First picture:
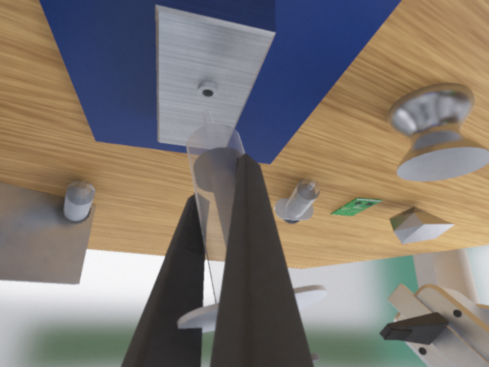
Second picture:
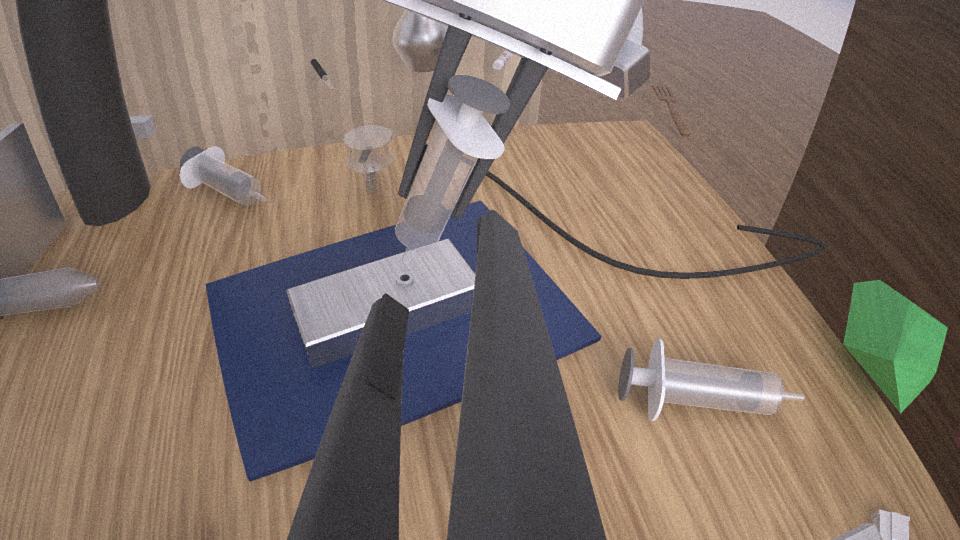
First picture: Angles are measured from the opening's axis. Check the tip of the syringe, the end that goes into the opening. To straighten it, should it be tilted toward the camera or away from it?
Toward the camera

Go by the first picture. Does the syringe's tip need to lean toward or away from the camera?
It needs to lean toward the camera.

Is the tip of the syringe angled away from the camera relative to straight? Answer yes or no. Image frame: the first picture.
yes

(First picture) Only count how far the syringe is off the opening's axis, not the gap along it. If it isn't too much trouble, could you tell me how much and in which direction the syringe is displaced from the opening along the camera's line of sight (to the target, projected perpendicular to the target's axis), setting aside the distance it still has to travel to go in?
1.3 mm toward the camera

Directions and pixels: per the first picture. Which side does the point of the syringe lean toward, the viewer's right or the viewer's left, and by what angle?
The viewer's left, 13°

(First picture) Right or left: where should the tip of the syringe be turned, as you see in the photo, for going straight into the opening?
right
